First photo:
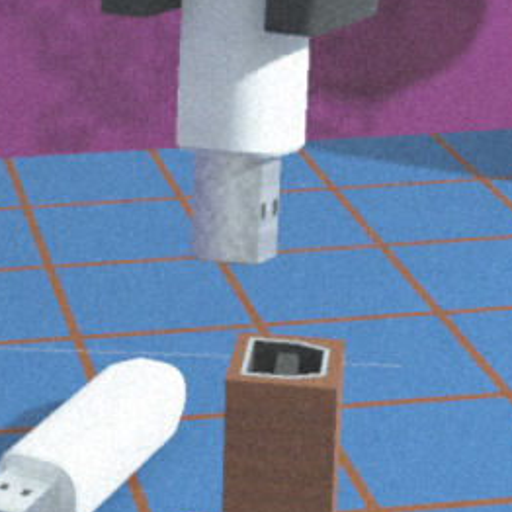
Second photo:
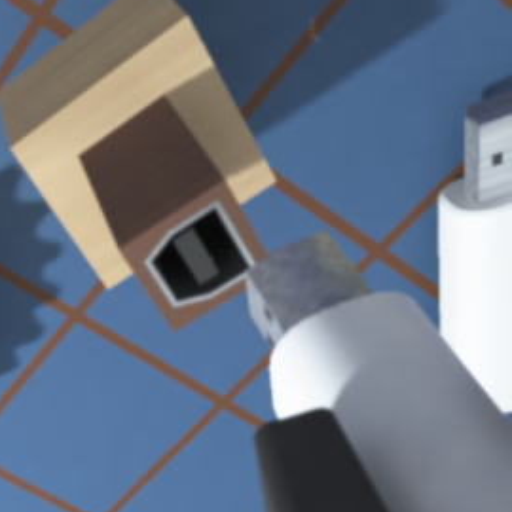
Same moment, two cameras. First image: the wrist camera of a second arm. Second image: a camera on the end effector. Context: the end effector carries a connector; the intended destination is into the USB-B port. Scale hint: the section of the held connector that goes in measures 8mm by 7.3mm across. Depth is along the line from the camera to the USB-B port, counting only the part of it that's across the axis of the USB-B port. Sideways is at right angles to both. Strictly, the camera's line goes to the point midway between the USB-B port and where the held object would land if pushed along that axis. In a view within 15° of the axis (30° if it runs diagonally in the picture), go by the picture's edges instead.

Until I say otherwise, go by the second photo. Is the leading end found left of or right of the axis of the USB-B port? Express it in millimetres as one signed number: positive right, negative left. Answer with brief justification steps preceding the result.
Leading end at x=286, y=276, USB-B port at x=198, y=260
Gap along the axis ≈ 11.7 mm
Pushed straight in, it lands at x=250, y=225
Its miss has a component of 62.6 px right
Scale that way ≈ 10.62 px/mm
Offset = 62.6 / 10.62 = 5.9 mm
Answer: 5.9
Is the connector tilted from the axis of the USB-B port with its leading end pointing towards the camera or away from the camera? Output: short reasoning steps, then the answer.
If it were straight, the connector would be seen about 34° from end-on
It's seen about 45° from end-on
Its rear end leans 45 - 34 = 11° away from the camera, so its leading end points towards the camera
Answer: Towards
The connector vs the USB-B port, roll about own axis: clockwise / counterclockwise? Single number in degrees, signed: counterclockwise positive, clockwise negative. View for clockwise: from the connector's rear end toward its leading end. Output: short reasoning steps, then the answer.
Across its leading end, its midline runs from x=246, y=291 to x=326, y=261
Matched to the USB-B port, that would run from x=249, y=298 to x=324, y=254
So it's rolled about 16° clockwise
Answer: -16
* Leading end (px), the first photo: x=235, y=257
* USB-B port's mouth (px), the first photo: x=286, y=359
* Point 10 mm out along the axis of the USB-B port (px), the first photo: x=289, y=275
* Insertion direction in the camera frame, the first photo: [0.02, 0.94, 0.33]
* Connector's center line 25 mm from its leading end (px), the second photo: x=412, y=464
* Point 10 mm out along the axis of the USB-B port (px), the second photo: x=223, y=304
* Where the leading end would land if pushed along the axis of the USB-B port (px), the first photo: x=232, y=355
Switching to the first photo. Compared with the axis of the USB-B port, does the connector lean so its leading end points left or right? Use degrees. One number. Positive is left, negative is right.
1
